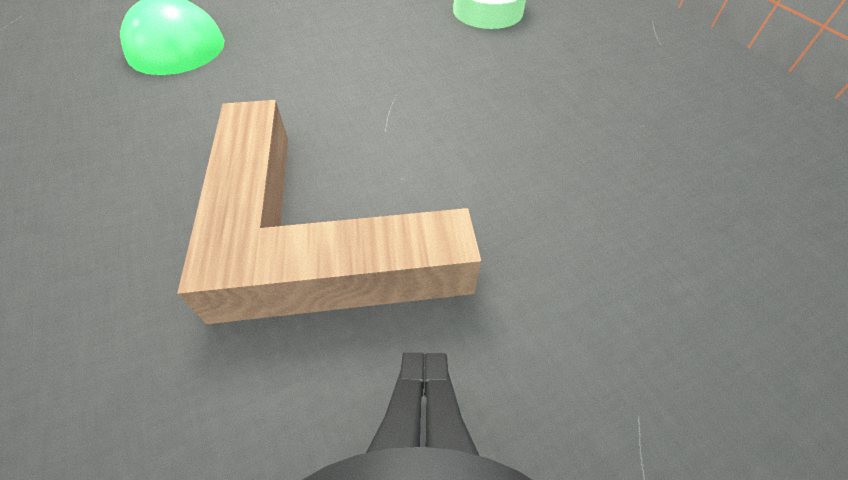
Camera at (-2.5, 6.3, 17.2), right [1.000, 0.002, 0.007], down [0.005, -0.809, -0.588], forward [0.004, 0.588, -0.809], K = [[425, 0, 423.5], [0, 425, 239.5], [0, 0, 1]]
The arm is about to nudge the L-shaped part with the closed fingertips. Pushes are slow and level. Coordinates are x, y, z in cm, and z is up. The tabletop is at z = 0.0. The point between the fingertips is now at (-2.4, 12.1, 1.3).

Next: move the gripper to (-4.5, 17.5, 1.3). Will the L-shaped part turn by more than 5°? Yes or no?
Yes

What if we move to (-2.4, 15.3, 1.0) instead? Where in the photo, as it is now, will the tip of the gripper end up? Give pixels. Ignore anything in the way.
(424, 291)

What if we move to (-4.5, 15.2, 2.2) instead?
(374, 278)
